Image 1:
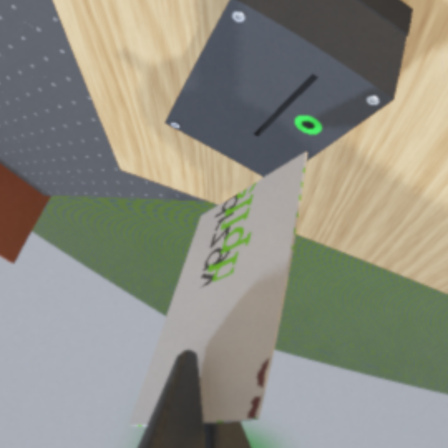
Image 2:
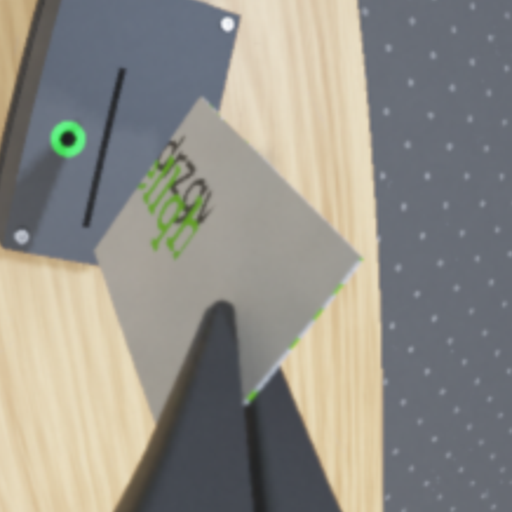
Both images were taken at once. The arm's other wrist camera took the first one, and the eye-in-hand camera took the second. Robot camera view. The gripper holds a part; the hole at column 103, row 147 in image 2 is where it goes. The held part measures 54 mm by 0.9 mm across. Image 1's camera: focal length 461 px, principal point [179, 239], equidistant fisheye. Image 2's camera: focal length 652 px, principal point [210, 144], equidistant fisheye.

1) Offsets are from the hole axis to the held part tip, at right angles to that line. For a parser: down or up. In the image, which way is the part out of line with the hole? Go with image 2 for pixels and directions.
down
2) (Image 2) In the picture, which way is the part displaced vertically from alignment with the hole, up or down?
Down
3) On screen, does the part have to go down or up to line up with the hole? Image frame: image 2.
Up
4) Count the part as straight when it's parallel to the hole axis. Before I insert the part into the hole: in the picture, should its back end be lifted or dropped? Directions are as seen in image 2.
Lifted
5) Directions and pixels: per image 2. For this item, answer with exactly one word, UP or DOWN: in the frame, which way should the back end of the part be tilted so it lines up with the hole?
UP
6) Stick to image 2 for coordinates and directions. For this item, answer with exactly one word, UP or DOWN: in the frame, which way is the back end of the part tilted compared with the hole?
DOWN
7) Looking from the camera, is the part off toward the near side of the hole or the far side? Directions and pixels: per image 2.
Far side
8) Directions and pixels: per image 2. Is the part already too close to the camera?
No
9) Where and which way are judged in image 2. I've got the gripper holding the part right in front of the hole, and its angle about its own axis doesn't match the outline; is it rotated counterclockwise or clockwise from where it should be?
It's rotated 15° clockwise from where it should be.
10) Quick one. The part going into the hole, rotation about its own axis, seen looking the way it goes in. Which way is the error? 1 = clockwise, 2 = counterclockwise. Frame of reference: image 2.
1
